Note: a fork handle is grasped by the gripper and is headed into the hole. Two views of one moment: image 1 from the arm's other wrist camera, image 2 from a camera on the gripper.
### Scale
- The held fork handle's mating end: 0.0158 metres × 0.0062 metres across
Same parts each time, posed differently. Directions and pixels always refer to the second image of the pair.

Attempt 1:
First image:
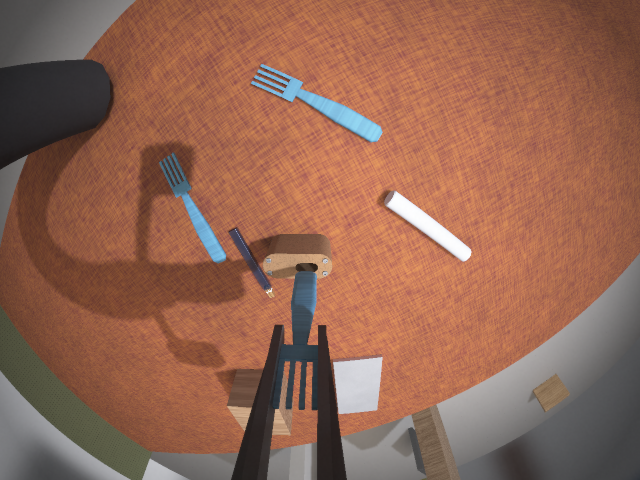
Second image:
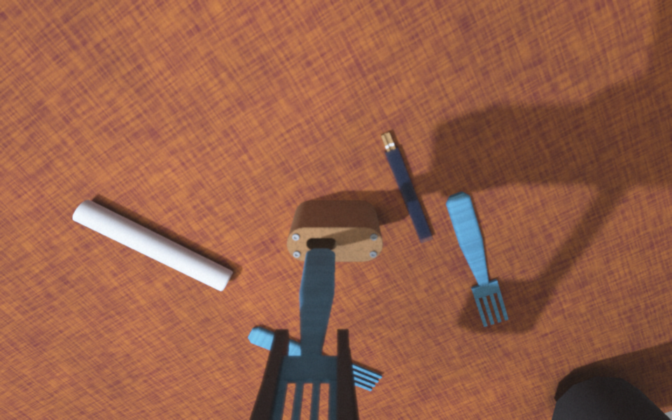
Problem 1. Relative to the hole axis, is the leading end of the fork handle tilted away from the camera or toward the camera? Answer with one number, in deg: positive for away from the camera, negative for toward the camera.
0
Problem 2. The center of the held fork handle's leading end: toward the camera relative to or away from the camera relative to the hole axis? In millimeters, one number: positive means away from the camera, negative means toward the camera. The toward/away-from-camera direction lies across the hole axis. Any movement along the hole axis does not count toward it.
0.0
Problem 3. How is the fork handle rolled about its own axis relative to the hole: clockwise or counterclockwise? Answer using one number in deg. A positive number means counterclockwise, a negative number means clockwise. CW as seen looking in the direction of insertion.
0

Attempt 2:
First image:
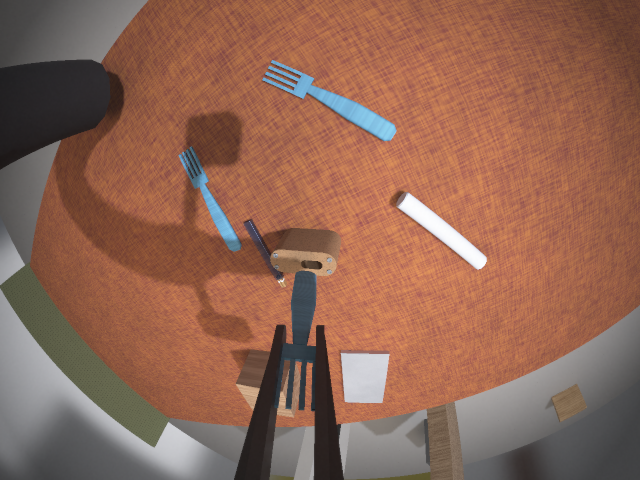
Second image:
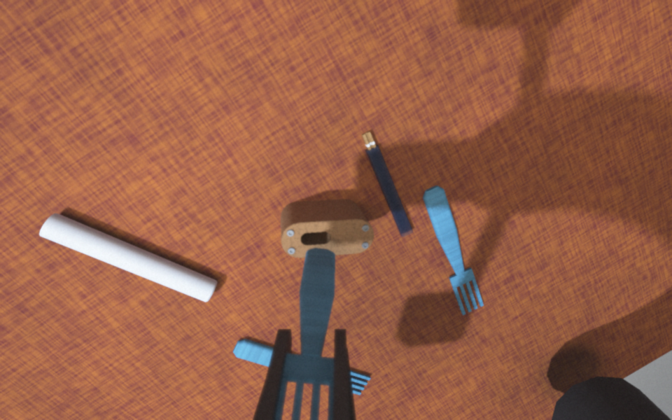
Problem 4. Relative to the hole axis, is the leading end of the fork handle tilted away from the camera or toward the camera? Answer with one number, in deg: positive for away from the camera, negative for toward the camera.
-3
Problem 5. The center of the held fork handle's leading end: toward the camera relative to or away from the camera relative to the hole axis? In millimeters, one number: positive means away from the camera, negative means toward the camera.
1.9
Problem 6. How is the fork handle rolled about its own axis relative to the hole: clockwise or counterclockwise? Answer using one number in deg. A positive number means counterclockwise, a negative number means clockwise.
-7
